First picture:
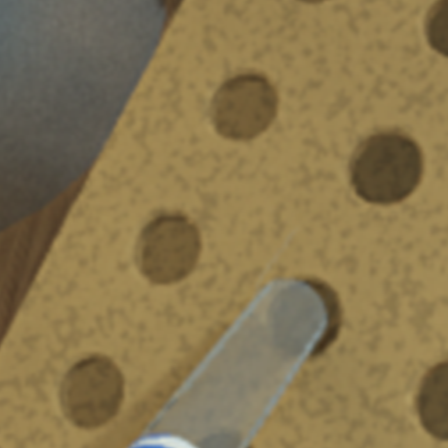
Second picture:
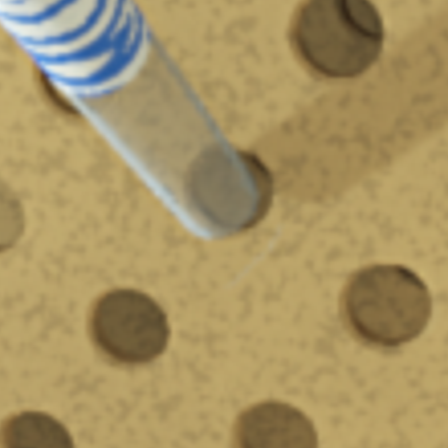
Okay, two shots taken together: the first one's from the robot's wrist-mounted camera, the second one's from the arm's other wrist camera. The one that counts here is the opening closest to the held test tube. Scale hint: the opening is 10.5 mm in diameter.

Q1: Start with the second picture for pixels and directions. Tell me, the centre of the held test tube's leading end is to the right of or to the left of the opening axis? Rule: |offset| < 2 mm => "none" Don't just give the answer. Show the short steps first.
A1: Leading end at [219, 200], opening at [229, 191]
Gap along the axis ≈ 3.7 mm
Pushed straight in, it lands at [228, 191]
Its miss has a component of 0.9 px to the left
Scale that way ≈ 8.07 px/mm
Offset = 0.9 / 8.07 = 0.1 mm
Final answer: none
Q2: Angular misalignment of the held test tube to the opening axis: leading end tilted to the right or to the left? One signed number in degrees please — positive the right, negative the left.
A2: 0
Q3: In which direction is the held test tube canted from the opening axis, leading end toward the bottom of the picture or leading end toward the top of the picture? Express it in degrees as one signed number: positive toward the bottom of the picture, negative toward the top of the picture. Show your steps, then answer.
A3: Leading end at [219, 200]
50 mm back along its center line: [83, 28]
If it were straight, that would be at [32, 365]
The difference has a component of 311.0 px toward the top of the picture
At about 11.0 px/mm, that's 311.0 / 11.0 = 28.3 mm
Its rear end leans asin(28.3 / 50) = 34° that way, so its leading end points toward the bottom of the picture
Final answer: 34
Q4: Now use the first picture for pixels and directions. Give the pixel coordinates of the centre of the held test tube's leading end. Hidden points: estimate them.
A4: [292, 310]
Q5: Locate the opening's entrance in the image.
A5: [300, 317]
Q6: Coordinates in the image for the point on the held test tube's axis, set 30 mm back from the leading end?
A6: [220, 408]
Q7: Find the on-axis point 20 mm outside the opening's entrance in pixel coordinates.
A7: [245, 280]
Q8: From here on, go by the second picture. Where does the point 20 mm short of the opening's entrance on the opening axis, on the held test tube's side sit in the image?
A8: [171, 244]
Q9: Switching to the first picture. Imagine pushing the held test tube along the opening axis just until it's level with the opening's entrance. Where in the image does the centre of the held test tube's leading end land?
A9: [301, 317]
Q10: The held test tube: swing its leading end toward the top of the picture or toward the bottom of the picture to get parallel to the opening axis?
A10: down
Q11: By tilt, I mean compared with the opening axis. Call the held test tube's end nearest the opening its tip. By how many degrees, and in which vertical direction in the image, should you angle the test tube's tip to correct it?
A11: 34° down
